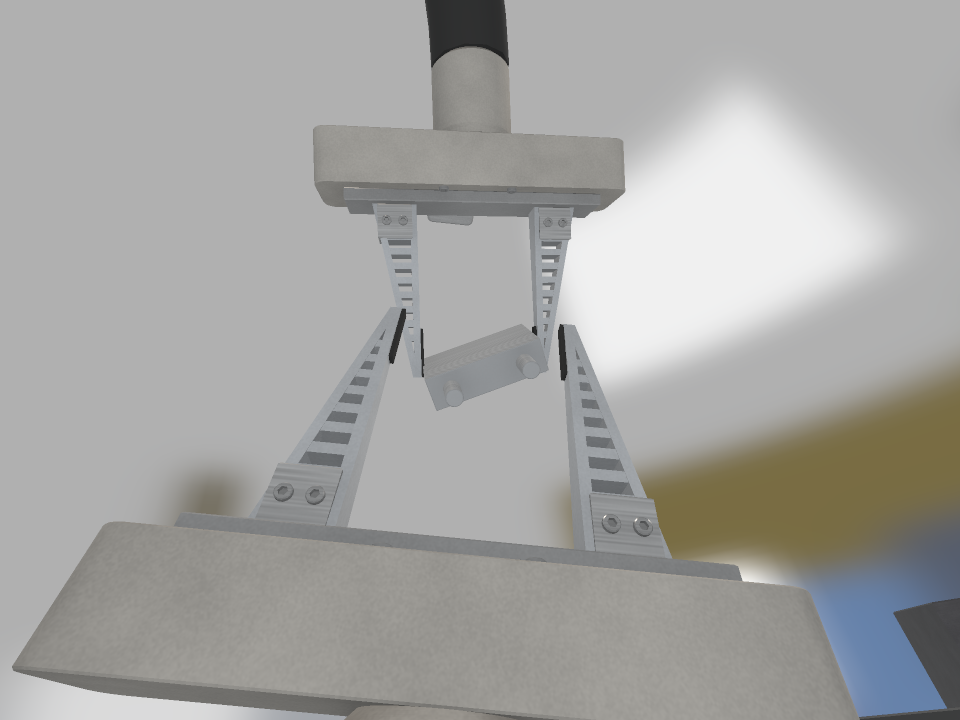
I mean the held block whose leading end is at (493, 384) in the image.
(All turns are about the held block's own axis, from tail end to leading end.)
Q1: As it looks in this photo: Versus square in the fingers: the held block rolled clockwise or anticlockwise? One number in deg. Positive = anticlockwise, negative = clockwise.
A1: +19

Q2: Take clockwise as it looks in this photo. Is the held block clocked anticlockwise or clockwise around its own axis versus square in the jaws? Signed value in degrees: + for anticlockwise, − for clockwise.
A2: +19

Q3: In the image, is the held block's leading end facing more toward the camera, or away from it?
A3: toward

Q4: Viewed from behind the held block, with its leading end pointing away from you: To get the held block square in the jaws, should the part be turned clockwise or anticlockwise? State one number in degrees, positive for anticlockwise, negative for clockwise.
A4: +19
